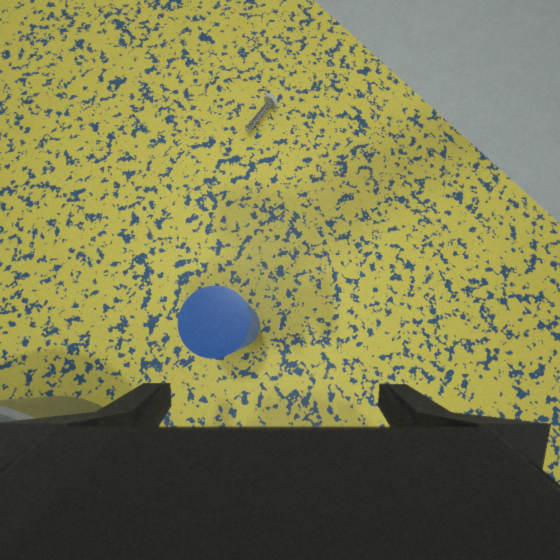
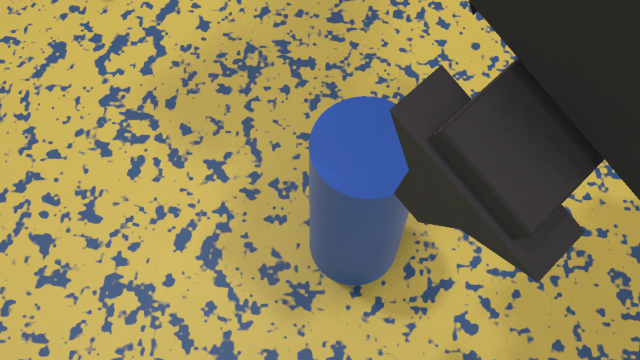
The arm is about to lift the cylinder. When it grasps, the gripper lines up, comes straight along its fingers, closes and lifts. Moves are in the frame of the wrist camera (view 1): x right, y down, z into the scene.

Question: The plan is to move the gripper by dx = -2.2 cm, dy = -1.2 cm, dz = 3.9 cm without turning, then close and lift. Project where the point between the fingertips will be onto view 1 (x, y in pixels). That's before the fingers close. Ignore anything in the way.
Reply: [233, 336]

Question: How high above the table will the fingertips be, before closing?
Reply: 6.6 cm

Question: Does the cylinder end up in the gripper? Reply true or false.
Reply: true
